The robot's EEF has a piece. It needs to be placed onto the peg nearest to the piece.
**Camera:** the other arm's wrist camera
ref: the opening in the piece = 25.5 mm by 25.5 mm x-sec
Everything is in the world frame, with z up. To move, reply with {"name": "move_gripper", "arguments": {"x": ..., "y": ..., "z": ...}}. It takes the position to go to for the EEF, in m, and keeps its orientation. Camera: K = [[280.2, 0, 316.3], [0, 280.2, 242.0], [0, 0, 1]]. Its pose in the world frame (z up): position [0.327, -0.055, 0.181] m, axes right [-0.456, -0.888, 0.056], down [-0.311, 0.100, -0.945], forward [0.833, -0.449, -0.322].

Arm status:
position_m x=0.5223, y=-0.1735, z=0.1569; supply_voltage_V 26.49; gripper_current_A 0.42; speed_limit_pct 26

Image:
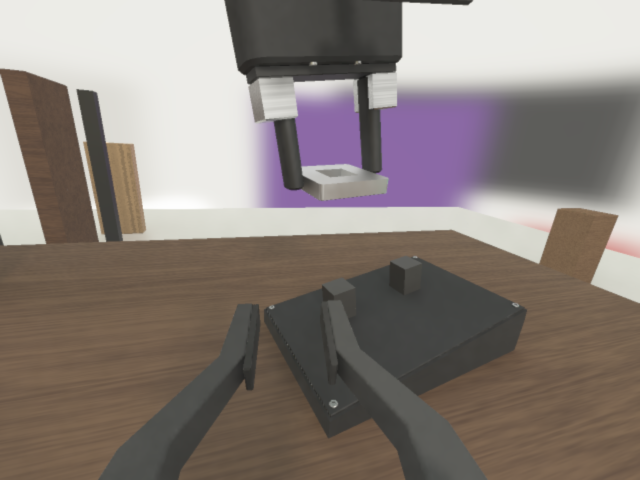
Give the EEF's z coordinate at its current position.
0.1569
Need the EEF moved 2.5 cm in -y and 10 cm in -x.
{"name": "move_gripper", "arguments": {"x": 0.4223, "y": -0.1985, "z": 0.1569}}
